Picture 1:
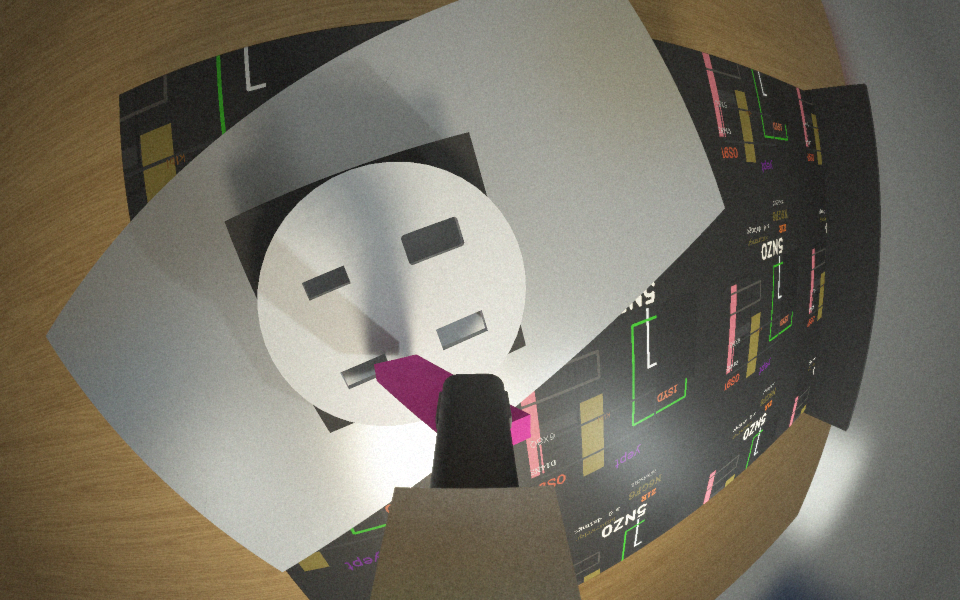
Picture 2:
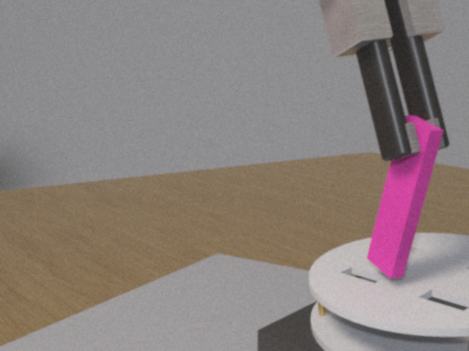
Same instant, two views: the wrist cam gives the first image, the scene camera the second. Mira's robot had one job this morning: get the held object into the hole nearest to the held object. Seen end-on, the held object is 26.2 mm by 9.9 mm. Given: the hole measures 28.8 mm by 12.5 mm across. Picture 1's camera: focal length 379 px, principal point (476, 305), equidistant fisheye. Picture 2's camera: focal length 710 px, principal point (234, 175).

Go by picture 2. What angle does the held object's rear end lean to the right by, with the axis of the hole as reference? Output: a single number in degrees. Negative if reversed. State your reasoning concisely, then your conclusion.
Tip at (384, 267)
50 mm back along its center line: (403, 197)
If it were straight, that would be at (382, 193)
The difference has a component of 19.7 px to the right
At about 1.65 px/mm, that's 19.7 / 1.65 = 11.9 mm
Its rear end leans asin(11.9 / 50) = 14° that way, so its tip points to the left
So: 14

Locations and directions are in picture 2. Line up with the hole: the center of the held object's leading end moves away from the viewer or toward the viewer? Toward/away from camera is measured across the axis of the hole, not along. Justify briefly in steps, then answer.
Picture 2: tip at (384, 267), hole at (363, 274)
Picture 1: tip at (396, 367), hole at (366, 371)
Let g be the gap along the axis, d the offset away from picture 2's camera, and s the offset to the right in picture 2
s ≈ 13.9 mm
In picture 2 it looks 4.5 mm out along the axis: 0.92 g + 0.38 d - 0.01 s = 4.5
In picture 1 it looks 1.5 mm out along the axis: 0.46 g - 0.59 d - 0.67 s = 1.5
Solving: g = 9.5 mm, d = -10.9 mm
So: away

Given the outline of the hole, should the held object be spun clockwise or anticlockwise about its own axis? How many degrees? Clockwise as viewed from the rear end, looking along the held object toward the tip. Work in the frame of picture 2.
anticlockwise, 16 degrees

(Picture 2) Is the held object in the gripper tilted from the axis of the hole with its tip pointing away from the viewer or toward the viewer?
away

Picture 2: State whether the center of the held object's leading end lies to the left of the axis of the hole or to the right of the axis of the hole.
right

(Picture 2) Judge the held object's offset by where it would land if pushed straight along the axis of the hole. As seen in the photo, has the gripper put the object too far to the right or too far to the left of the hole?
It has put it too far to the right.
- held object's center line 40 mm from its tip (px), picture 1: (427, 389)
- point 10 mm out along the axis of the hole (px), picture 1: (368, 379)
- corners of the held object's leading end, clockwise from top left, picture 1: (374, 364), (416, 354), (418, 370), (376, 380)
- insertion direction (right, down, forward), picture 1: [-0.37, -0.29, 0.88]
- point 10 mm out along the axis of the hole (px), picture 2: (362, 260)
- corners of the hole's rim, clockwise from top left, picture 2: (340, 272), (351, 267), (386, 277), (374, 283)
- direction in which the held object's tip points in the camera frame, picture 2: [-0.15, 0.92, 0.37]
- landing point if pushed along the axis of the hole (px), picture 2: (384, 281)
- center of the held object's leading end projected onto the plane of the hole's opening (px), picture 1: (393, 360)
